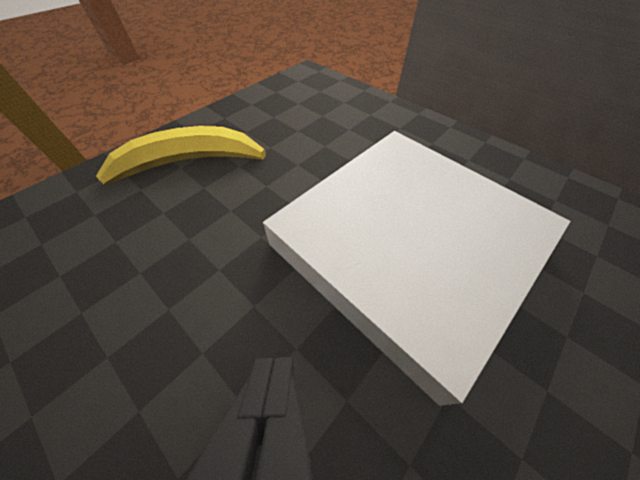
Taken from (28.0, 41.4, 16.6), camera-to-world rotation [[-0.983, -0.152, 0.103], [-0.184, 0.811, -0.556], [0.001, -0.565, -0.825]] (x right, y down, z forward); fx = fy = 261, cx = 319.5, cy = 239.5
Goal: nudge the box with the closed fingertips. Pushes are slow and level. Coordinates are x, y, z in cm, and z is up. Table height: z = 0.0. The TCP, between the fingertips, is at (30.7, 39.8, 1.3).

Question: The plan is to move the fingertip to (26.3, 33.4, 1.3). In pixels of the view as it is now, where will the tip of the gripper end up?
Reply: (368, 277)

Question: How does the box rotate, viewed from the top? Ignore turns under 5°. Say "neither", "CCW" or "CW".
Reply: neither

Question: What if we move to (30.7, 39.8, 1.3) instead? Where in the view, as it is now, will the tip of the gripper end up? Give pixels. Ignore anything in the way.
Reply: (274, 371)

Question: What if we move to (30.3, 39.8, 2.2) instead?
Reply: (279, 368)

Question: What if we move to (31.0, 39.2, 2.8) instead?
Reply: (268, 350)
